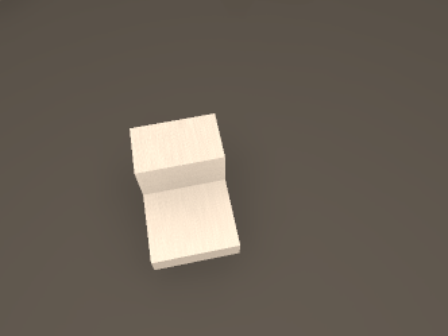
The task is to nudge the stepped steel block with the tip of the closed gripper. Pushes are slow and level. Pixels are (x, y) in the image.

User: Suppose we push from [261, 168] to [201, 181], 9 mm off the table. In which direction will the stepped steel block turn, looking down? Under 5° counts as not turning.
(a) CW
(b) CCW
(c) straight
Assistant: c
